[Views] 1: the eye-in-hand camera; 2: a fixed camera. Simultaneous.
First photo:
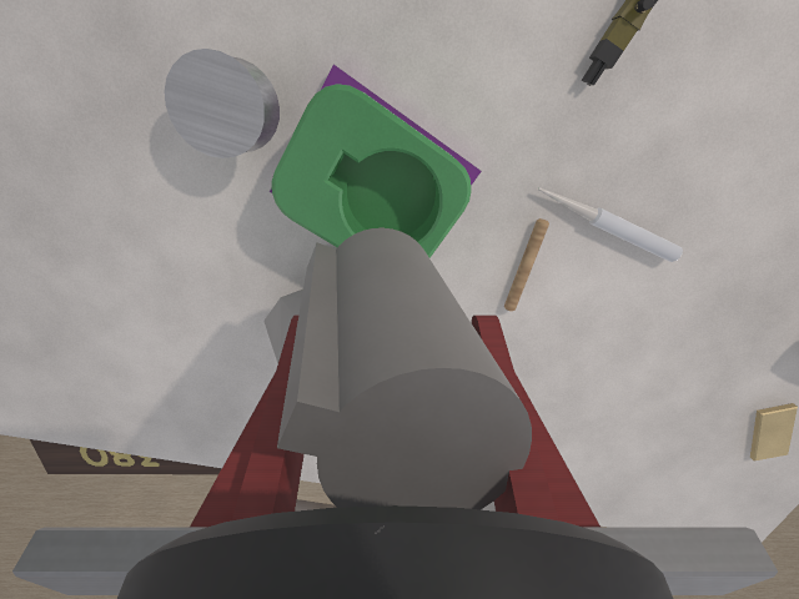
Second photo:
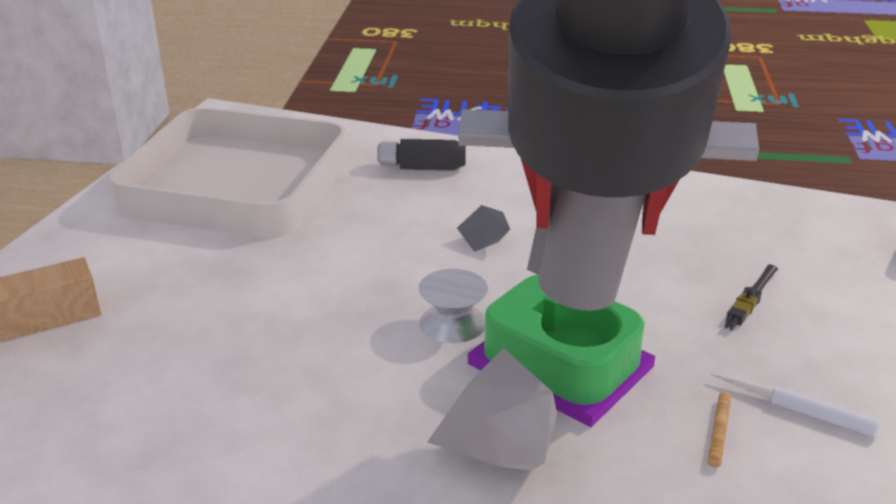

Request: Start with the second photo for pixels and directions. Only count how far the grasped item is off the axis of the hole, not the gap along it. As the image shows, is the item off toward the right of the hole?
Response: No
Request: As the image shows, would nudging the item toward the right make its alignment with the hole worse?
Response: No
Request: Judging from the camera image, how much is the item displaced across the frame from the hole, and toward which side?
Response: 2.4 mm toward the left
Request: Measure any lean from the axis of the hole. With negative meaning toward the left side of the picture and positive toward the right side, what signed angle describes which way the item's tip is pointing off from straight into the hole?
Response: -8°
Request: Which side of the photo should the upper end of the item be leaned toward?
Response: The left.
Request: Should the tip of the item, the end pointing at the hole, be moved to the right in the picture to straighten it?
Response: Yes
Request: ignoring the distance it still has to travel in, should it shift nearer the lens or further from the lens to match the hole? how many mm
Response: further from the lens, 16.9 mm
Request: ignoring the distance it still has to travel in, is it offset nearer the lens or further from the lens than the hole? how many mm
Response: nearer the lens, 16.9 mm
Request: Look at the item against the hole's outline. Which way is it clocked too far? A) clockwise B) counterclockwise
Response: B
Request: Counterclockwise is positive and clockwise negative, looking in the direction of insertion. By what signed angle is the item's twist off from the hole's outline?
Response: +8°
